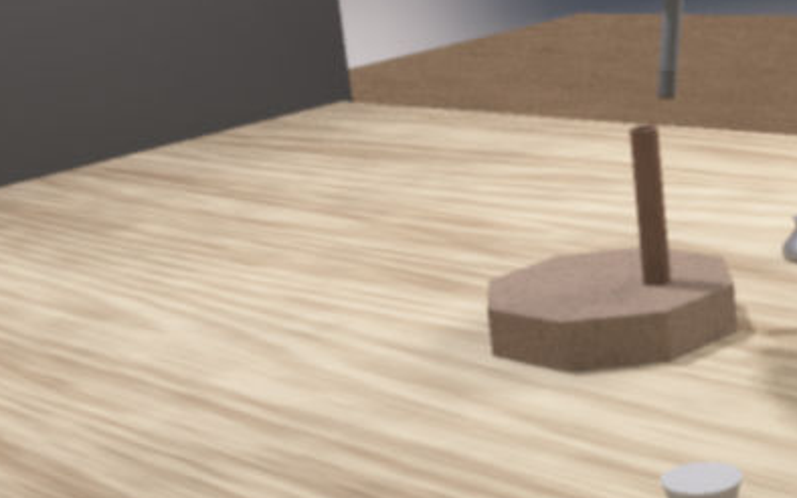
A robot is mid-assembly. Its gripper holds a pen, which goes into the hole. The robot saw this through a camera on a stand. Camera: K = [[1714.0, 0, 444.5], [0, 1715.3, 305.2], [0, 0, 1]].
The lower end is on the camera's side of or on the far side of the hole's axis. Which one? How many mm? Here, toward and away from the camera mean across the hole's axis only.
Can't tell exactly from this view: somewhere between 6.0 mm to the camera's side and 11.0 mm to the far side. I'd look again from closer, or from another side.
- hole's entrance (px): (643, 127)
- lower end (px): (666, 98)
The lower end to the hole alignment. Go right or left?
left
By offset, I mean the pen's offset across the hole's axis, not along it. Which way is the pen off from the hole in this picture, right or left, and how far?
Right, 9.7 mm
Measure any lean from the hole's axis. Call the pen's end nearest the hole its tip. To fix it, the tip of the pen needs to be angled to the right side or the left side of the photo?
It needs to be angled to the right side.
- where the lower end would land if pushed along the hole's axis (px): (668, 123)
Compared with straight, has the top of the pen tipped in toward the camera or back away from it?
It has tipped 16 degrees back away from the camera.
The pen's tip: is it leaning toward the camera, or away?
toward
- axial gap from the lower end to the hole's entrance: 9.7 mm
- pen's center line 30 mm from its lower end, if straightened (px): (660, 21)
